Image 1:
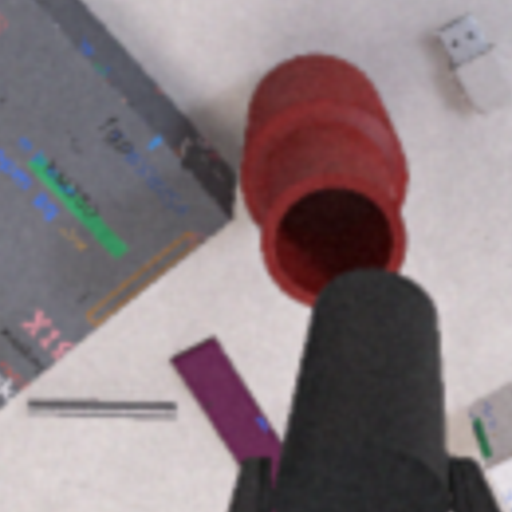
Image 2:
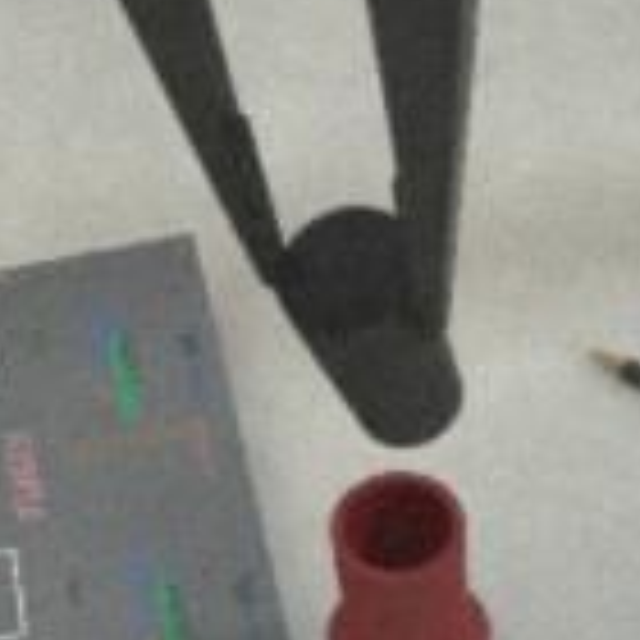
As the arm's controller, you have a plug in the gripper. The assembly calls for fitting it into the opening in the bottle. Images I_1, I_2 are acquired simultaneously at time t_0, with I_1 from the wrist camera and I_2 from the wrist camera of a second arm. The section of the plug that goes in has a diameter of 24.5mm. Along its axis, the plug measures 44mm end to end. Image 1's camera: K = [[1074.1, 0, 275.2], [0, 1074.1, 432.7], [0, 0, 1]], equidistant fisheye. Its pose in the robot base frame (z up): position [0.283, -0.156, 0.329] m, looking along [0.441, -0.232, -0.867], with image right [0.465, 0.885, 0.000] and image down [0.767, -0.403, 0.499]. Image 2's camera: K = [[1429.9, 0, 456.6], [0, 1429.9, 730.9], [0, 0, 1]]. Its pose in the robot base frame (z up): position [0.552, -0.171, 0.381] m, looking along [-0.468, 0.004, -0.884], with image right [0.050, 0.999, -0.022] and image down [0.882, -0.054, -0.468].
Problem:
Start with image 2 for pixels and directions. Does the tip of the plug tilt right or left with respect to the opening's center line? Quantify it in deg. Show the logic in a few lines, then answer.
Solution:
Tip at (409, 399)
30 mm back along its center line: (367, 314)
If it were straight, that would be at (401, 288)
The difference has a component of 36.1 px left
At about 5.49 px/mm, that's 36.1 / 5.49 = 6.6 mm
Its rear end leans asin(6.6 / 30) = 13° that way, so its tip points right
So: right, 13°
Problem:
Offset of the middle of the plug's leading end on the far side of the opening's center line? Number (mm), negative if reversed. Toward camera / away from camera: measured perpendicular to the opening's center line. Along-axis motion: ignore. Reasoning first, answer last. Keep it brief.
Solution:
Image 2: tip at (409, 399), opening at (397, 525)
Image 1: tip at (374, 321), opening at (334, 243)
Let g be the gap along the axis, d the offset away from image 2's camera, and s the offset to the right in image 2
s ≈ 4.9 mm
In image 2 it looks 24.9 mm out along the axis: 0.59 g + 0.81 d - 0.01 s = 24.9
In image 1 it looks 14.4 mm out along the axis: 0.34 g - 0.88 d - 0.33 s = 14.4
Solving: g = 44.0 mm, d = -1.2 mm
So: -1.2
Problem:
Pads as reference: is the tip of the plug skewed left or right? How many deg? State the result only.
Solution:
right, 7°
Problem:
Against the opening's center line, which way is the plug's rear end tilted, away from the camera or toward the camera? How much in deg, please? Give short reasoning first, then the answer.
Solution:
Tip at (409, 399)
30 mm back along its center line: (367, 314)
If it were straight, that would be at (401, 288)
The difference has a component of 18.5 px toward the camera
At about 4.07 px/mm, that's 18.5 / 4.07 = 4.5 mm
Its rear end leans asin(4.5 / 30) = 9° that way, so its tip points away from the camera
So: toward, 9°
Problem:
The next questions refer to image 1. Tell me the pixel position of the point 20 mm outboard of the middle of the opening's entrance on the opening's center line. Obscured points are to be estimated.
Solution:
(339, 278)
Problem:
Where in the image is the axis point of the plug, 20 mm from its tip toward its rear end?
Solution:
(369, 397)
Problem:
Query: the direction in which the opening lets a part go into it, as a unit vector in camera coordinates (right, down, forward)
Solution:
[0.00, -0.50, 0.87]
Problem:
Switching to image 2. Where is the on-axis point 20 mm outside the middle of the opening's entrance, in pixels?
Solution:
(392, 470)
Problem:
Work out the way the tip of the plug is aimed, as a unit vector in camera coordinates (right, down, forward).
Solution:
[0.23, 0.30, 0.93]
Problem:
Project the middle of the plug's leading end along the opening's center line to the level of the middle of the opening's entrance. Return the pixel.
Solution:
(419, 528)
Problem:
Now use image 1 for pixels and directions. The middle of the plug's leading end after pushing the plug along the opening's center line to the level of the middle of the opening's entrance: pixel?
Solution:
(357, 237)
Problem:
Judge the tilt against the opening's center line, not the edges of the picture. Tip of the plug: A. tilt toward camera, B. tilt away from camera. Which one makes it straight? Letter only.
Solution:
B
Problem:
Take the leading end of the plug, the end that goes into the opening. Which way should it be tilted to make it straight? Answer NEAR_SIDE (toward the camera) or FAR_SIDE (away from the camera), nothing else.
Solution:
FAR_SIDE
